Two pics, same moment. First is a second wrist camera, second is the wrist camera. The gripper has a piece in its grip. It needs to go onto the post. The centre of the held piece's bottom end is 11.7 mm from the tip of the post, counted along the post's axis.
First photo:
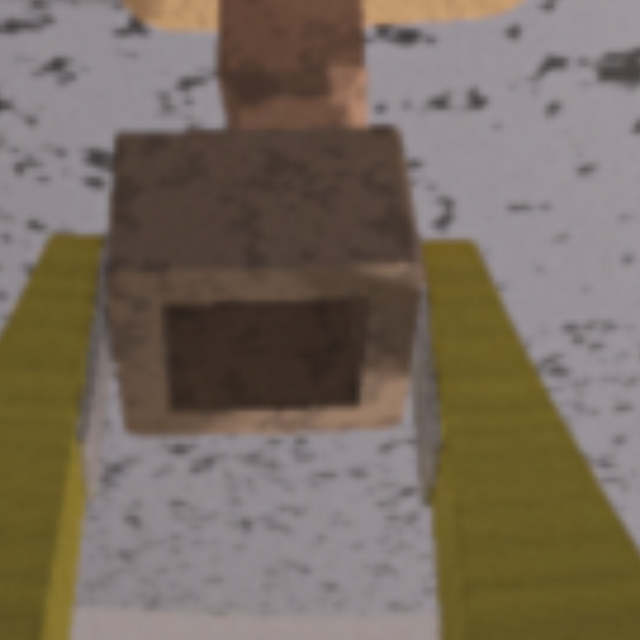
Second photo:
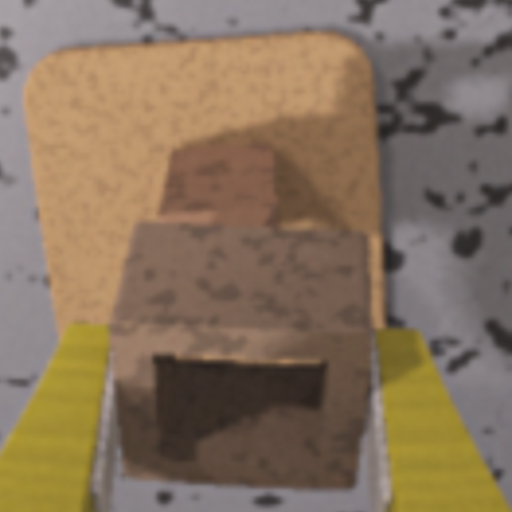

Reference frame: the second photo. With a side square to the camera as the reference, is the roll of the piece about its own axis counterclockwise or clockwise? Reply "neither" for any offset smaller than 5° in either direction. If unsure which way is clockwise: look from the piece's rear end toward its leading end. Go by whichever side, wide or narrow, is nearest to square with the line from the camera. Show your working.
Across its leading end, its midline runs from [137, 303] to [361, 313]
Square to the camera, that would run from [137, 299] to [361, 318]
So it's rolled about 3° counterclockwise
So: neither
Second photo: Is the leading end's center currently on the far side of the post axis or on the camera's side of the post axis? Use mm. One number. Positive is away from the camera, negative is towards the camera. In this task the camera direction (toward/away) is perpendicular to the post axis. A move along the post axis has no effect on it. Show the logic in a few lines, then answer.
The second photo: leading end at [249, 310], post at [221, 268]
The first photo: leading end at [257, 220], post at [295, 124]
Let g be the gap along the axis, d the offset away from the second photo's camera, and s the offset to the right in the second photo
s ≈ 3.8 mm
In the second photo it looks 5.1 mm out along the axis: 0.46 g + 0.89 d - 0.02 s = 5.1
In the first photo it looks 10.1 mm out along the axis: 0.86 g - 0.52 d - 0.02 s = 10.1
Solving: g = 11.7 mm, d = -0.2 mm
So: -0.2
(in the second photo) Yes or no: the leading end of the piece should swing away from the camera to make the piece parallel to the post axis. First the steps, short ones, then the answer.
If it were straight, the piece would be seen about 29° from end-on
It's seen about 43° from end-on
Its rear end leans 43 - 29 = 14° away from the camera, so its leading end points towards the camera
So: Yes
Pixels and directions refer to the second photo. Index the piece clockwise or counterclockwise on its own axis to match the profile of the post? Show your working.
Across its leading end, its midline runs from [137, 303] to [361, 313]
Matched to the post, that would run from [138, 310] to [361, 306]
So it's rolled about 5° clockwise
So: Counterclockwise
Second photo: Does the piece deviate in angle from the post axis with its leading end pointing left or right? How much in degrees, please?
3° right
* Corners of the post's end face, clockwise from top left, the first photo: [235, 97], [347, 93], [351, 148], [246, 152]
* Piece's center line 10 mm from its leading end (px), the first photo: [261, 296]
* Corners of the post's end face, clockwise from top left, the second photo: [173, 233], [261, 227], [267, 303], [182, 307]
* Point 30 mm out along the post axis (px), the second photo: [213, 389]
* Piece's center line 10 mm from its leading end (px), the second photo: [244, 366]
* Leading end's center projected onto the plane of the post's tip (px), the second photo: [249, 268]
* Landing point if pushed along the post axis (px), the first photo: [259, 124]
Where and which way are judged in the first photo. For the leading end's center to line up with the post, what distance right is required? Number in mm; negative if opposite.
3.8
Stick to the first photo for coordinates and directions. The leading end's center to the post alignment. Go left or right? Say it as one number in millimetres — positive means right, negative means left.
3.8
